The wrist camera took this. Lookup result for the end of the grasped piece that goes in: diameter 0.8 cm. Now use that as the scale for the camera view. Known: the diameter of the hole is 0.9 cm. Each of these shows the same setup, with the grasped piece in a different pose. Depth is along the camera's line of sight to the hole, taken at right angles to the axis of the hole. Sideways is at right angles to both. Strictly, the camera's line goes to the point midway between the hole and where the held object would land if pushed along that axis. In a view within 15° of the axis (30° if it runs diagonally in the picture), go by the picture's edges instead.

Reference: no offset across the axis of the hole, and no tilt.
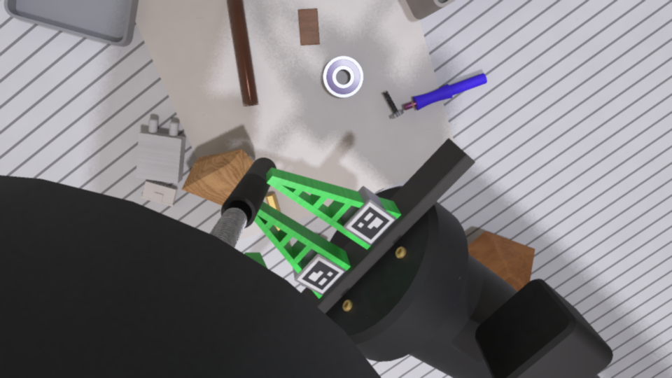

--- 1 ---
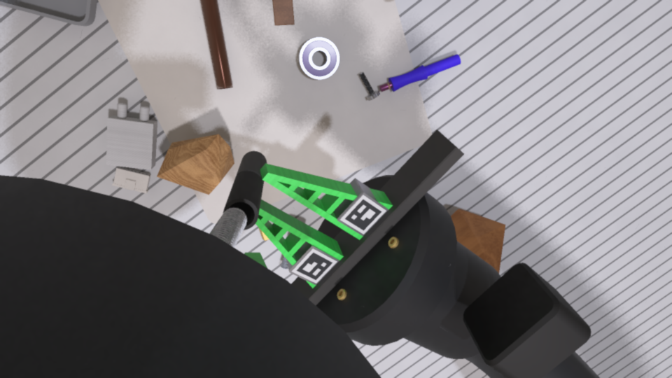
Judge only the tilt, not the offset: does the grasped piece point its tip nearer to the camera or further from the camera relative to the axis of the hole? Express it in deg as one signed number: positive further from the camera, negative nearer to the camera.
2
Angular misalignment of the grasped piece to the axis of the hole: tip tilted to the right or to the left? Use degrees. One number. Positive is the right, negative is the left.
6
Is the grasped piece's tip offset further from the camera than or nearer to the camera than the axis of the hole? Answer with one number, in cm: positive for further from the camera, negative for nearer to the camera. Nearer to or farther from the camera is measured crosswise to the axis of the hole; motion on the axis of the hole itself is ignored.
-0.06
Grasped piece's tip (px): [234, 219]
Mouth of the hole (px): [240, 214]

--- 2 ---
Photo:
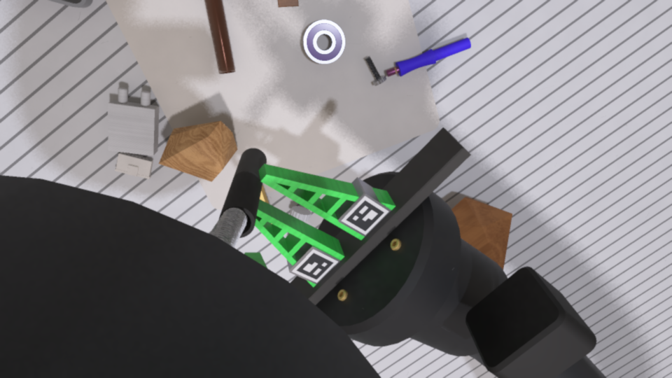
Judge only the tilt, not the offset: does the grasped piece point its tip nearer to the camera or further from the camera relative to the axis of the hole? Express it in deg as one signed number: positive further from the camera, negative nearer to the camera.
5
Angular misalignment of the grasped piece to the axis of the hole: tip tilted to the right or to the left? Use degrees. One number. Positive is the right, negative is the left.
6
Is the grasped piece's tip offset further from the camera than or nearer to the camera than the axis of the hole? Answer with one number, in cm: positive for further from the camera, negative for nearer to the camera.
-0.14
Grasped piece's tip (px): [234, 219]
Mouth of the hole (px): [236, 222]

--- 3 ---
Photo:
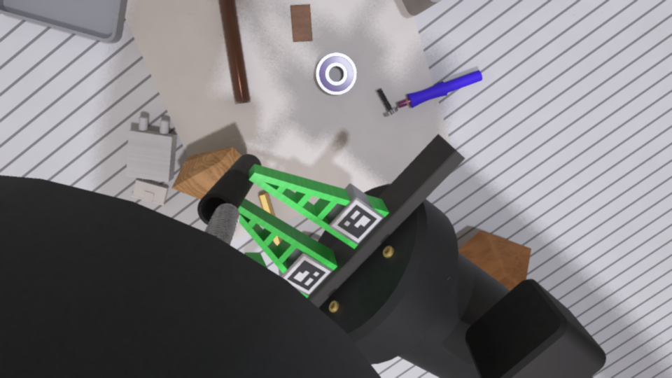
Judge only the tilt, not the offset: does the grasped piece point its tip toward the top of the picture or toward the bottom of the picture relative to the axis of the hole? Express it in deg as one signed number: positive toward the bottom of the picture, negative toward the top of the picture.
-3
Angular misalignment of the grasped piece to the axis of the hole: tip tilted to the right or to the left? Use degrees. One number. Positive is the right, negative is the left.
-3
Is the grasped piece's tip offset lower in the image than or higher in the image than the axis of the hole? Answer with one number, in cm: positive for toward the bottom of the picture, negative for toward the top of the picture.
0.11
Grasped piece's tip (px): [227, 214]
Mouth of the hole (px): [215, 210]

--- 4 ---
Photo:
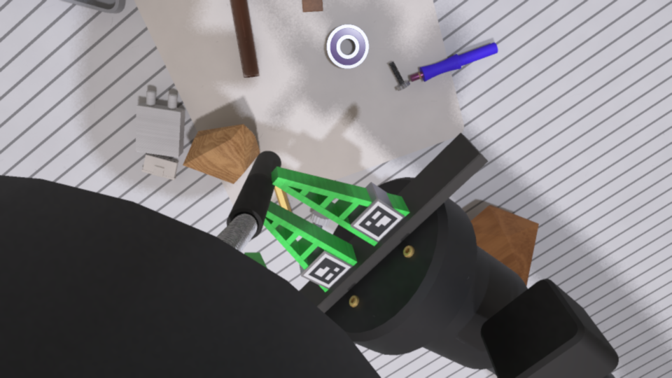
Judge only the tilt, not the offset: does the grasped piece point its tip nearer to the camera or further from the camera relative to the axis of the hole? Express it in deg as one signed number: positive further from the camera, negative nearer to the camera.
8
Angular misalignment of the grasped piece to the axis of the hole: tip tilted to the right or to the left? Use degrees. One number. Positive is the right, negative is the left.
8
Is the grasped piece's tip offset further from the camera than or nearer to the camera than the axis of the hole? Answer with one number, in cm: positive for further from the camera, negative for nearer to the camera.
-0.02
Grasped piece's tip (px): [245, 225]
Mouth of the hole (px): [244, 224]

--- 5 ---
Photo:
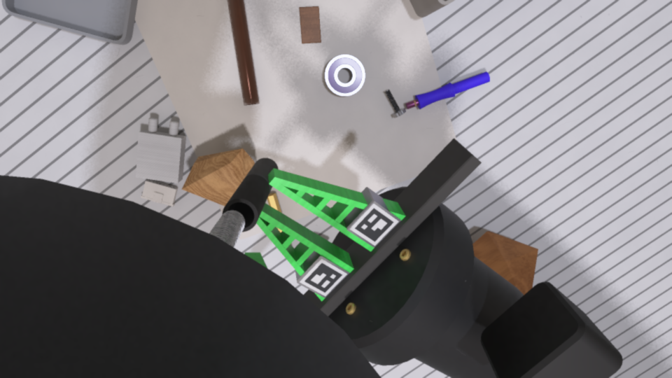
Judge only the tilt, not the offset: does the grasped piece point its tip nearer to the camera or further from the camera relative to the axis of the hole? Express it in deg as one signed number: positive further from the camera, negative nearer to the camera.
2
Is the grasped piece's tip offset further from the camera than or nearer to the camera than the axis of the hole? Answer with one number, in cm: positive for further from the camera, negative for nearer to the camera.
0.21
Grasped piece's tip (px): [232, 221]
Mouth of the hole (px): [240, 215]

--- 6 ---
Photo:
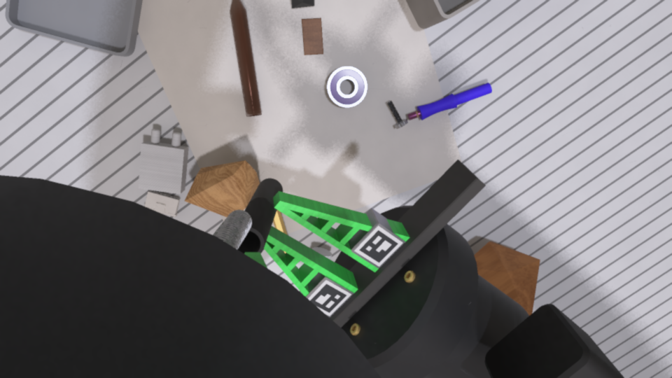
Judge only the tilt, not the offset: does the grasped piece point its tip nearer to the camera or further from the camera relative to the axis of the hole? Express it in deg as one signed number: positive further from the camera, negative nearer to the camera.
0
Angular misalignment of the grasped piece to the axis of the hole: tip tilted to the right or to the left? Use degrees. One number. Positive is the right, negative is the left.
2
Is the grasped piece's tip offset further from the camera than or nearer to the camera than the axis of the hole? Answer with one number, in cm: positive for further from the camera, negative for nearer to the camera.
-0.62
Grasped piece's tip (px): [240, 221]
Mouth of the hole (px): [246, 243]

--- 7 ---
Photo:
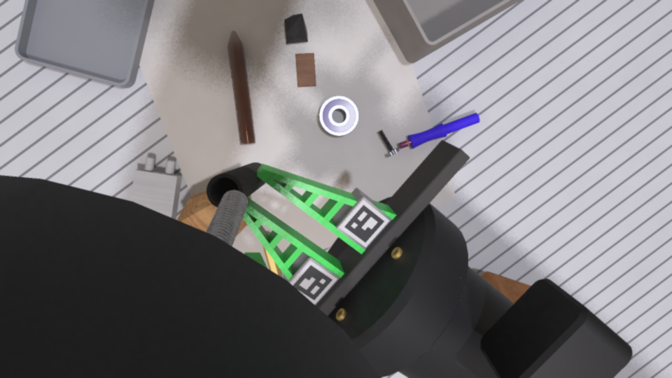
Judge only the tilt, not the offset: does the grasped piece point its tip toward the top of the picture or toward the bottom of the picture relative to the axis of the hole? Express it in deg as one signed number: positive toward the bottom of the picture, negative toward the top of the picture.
-21
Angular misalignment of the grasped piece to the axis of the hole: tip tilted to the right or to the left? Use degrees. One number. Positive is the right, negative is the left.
1
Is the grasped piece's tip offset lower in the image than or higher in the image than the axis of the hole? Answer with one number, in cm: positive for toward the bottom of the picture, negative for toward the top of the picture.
0.26
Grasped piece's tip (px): [235, 200]
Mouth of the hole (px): [224, 191]
